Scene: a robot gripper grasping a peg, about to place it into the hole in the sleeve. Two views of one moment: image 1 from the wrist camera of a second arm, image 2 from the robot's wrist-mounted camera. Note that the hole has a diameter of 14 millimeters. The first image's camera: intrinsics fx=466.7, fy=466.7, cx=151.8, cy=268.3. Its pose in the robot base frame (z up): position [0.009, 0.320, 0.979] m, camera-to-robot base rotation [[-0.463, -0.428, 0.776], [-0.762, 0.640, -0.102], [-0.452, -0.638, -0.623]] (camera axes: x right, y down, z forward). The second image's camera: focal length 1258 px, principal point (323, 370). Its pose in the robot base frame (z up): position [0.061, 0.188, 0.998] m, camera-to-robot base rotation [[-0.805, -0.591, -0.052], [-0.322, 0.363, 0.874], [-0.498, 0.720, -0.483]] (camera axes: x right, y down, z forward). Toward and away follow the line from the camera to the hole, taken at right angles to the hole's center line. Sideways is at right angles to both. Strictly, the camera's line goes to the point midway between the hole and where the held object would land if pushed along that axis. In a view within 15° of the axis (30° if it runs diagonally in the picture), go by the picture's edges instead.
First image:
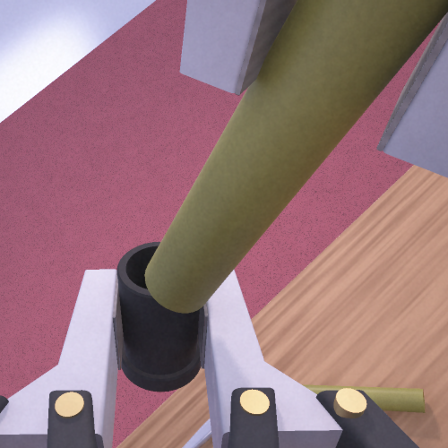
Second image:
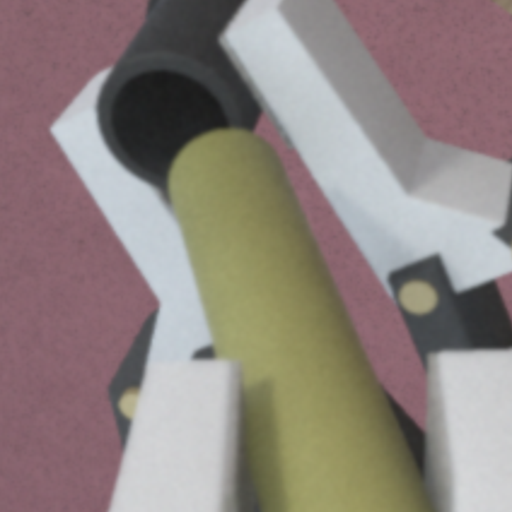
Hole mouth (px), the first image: (159, 267)
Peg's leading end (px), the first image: (177, 282)
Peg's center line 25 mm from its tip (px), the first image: (237, 195)
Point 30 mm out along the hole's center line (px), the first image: (156, 132)
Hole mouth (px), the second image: (170, 126)
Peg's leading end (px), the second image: (226, 181)
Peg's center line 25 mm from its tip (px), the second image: (272, 306)
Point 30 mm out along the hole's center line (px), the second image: (87, 273)
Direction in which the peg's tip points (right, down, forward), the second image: [-0.24, -0.61, 0.76]
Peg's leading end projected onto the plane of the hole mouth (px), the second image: (232, 168)
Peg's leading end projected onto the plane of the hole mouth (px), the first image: (177, 293)
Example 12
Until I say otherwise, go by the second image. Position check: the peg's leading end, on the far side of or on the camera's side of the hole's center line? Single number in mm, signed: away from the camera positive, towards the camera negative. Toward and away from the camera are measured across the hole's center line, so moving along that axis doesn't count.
1.2
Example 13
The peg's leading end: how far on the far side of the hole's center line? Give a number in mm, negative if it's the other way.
1.2
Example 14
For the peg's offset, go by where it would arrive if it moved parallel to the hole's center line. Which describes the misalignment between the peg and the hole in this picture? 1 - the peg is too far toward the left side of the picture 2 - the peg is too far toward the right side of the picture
2
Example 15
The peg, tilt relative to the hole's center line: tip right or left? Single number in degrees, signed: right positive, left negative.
-21
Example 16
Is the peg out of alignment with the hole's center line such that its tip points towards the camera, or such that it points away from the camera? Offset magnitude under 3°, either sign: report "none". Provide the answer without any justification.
Away
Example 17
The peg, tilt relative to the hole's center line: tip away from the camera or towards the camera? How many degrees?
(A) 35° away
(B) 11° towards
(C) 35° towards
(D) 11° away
D
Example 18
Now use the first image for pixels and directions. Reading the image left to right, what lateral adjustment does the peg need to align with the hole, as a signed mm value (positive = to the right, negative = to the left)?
-3.7 mm
